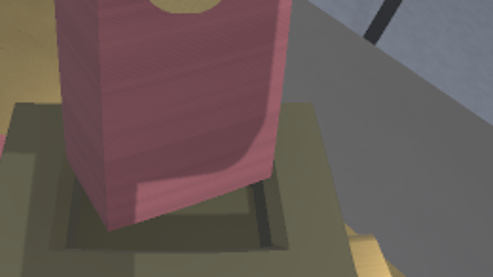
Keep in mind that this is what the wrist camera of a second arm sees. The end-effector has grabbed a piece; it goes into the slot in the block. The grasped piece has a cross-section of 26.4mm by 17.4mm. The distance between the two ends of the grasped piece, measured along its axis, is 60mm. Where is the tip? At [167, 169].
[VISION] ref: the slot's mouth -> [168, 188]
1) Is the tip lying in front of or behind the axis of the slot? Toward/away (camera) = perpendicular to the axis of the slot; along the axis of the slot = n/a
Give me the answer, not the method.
Behind
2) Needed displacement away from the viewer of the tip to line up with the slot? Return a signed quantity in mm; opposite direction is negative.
-2
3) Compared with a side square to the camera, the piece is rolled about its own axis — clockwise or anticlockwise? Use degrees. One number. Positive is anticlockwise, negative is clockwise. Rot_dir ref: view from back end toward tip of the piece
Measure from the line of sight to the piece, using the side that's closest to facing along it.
+26.9
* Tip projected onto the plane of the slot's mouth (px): [167, 177]
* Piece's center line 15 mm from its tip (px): [168, 89]
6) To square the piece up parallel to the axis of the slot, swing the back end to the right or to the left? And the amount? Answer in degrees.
0.6° left
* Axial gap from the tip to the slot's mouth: 2 mm
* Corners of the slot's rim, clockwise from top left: [77, 140], [258, 139], [274, 239], [63, 240]
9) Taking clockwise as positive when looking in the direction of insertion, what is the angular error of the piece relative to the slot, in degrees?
-25.8°
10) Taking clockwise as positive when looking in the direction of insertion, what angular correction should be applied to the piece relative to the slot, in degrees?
25.8°
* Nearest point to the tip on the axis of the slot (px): [168, 180]
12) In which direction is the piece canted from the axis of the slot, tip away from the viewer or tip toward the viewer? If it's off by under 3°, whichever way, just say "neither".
Toward
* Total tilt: 6.6°
